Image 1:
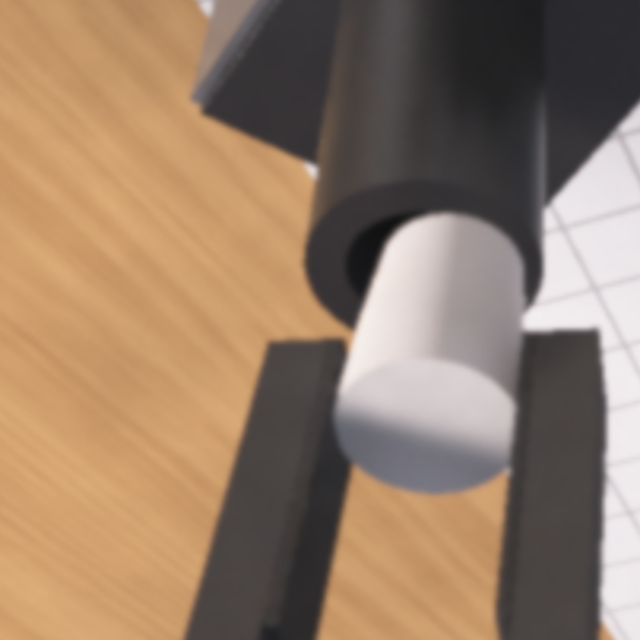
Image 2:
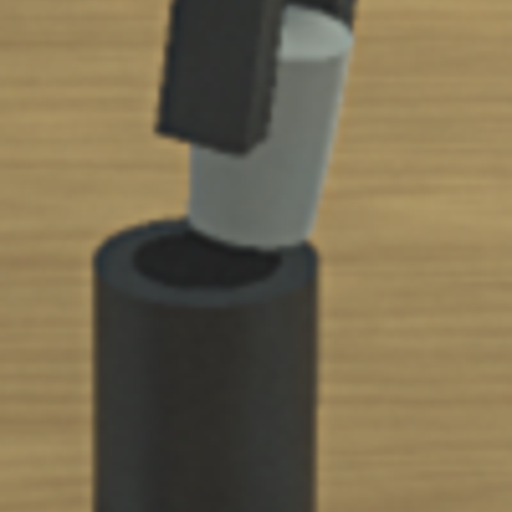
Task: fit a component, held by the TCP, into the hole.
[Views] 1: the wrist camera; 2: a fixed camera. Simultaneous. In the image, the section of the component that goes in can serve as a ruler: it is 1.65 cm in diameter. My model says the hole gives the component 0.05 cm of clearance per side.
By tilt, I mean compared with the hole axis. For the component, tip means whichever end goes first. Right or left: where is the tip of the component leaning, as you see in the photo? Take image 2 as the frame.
left
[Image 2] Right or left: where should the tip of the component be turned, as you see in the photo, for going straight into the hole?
right
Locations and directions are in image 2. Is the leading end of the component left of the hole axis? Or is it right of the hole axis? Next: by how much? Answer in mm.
5.1 mm right
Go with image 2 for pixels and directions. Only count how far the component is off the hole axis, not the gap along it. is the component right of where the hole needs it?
yes
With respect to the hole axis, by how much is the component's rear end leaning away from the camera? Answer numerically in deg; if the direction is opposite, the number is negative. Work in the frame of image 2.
0
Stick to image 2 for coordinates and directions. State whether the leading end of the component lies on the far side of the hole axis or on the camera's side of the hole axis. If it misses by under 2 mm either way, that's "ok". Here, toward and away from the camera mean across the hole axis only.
Camera's side
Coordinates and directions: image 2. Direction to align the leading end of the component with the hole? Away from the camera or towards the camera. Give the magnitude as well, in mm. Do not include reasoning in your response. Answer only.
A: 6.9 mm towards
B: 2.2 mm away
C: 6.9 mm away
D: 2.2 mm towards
C
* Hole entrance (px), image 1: (424, 269)
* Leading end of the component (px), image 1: (453, 270)
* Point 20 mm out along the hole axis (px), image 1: (414, 408)
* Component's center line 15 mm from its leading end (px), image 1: (437, 367)
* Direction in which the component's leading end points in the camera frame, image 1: [0.02, -0.60, 0.80]
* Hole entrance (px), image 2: (206, 260)
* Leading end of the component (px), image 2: (250, 221)
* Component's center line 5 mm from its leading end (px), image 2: (255, 181)
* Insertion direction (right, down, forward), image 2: [-0.02, 0.90, 0.43]
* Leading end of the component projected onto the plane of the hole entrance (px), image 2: (249, 284)
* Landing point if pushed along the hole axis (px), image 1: (456, 218)
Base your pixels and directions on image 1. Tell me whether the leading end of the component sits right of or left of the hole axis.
Right
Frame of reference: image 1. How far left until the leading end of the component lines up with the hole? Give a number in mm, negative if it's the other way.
3.0
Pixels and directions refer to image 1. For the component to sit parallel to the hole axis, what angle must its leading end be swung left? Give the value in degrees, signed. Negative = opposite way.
4
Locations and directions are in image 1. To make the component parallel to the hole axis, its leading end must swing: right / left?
Left
